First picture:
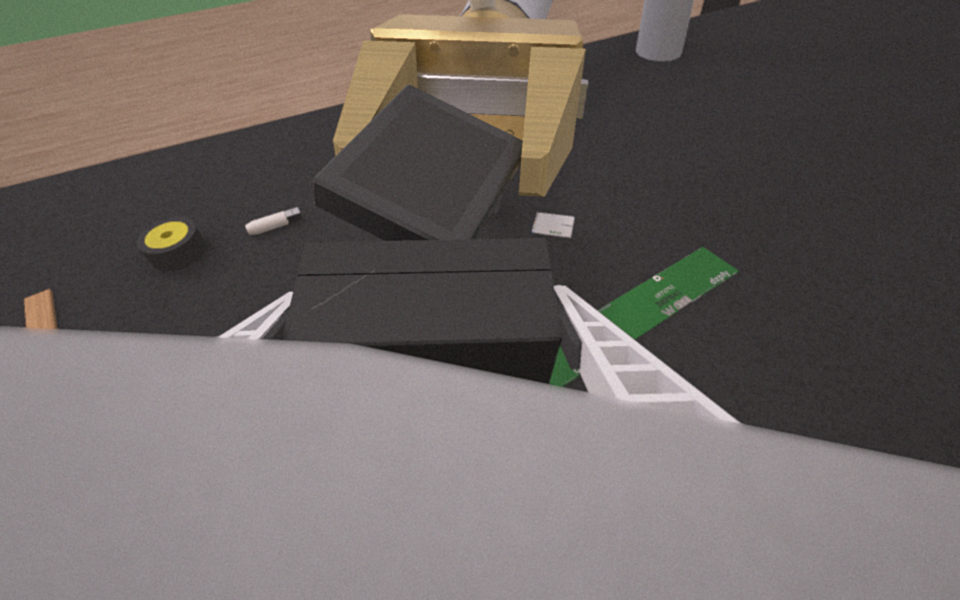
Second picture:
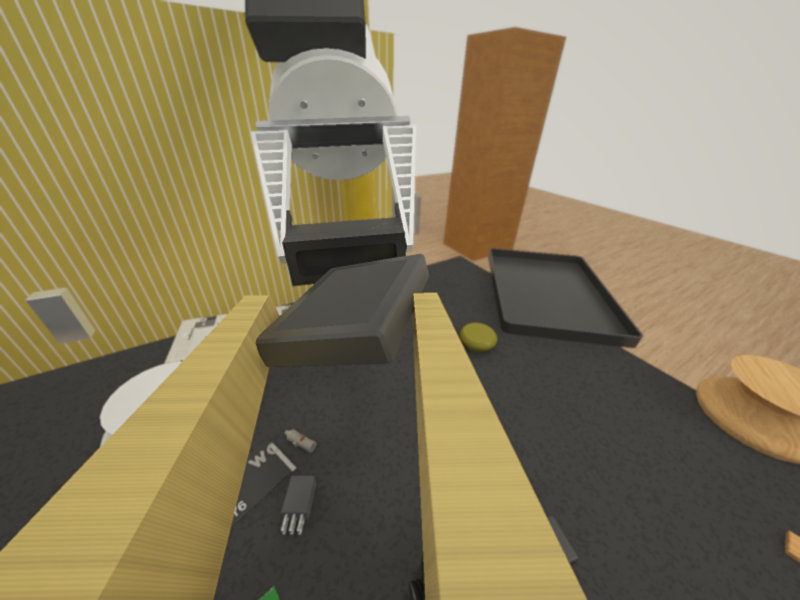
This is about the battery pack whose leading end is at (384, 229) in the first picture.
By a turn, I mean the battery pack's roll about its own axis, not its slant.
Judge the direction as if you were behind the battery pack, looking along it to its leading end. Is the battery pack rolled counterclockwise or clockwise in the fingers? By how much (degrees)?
16° counterclockwise

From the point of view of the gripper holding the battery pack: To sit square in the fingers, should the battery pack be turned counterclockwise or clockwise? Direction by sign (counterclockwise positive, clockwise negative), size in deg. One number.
-16

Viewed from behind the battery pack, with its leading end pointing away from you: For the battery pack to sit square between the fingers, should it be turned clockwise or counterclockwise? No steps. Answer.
clockwise

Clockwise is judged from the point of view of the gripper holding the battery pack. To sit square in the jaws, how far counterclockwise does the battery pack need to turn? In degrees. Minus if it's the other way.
-16
